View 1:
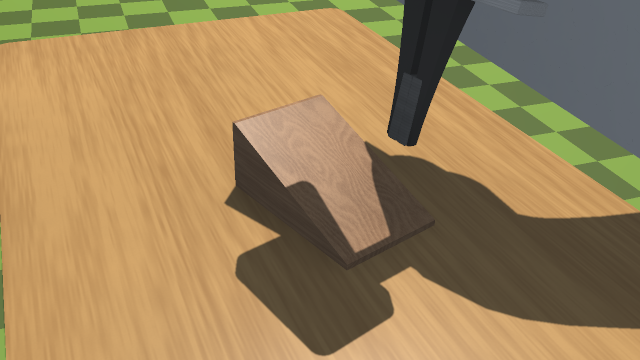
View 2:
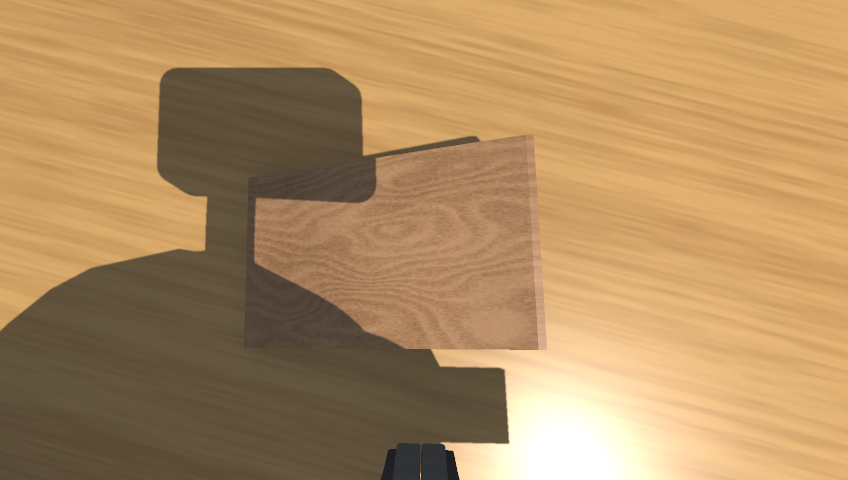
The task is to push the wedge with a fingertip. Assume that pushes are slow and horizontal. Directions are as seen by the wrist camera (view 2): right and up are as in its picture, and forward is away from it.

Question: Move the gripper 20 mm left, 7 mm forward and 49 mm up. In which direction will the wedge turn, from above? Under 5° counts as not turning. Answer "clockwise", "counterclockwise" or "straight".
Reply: clockwise
